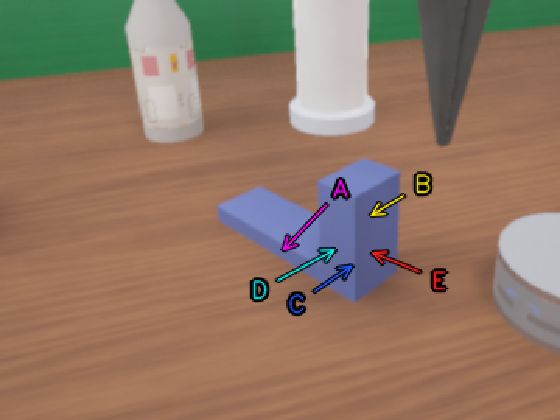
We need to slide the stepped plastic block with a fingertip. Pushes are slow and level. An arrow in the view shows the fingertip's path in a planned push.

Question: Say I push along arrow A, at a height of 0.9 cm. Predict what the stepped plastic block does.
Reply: It slides, and turns counterclockwise by about 45° (seen from above).
